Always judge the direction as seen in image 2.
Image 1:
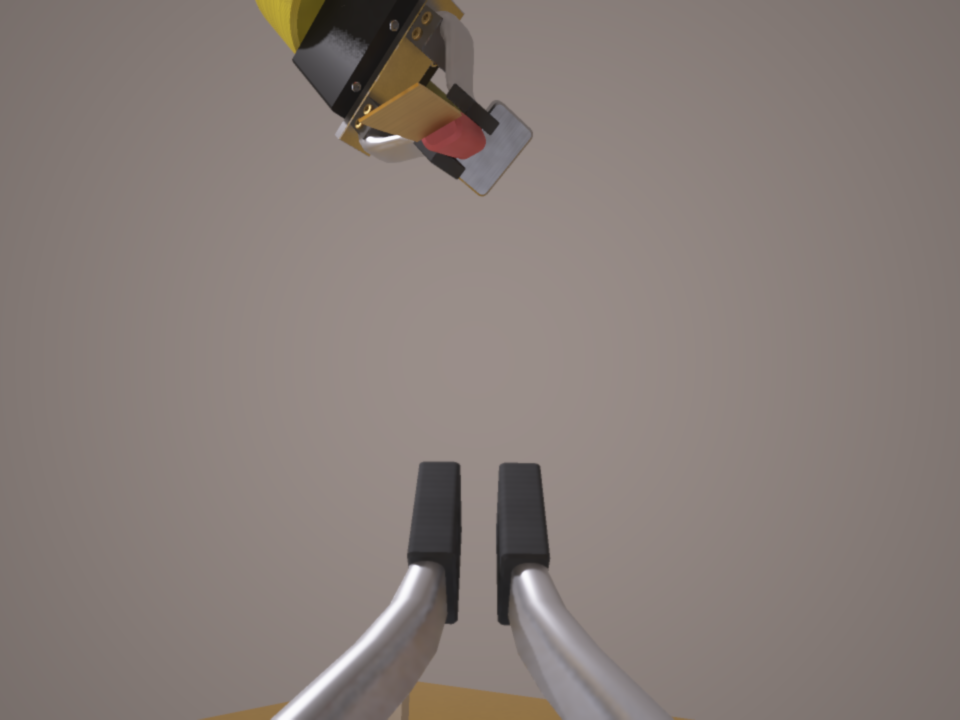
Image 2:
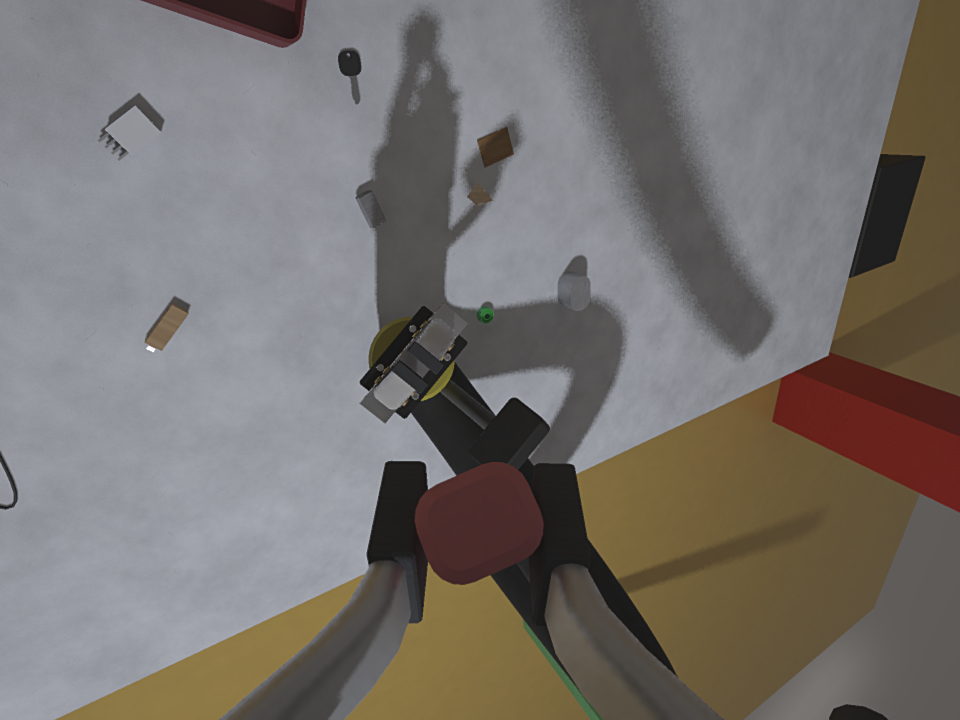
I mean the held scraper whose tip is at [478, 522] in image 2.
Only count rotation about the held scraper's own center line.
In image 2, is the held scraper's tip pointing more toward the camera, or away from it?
Away
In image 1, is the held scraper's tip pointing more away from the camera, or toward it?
Toward
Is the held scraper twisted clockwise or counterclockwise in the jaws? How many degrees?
Counterclockwise, 24°
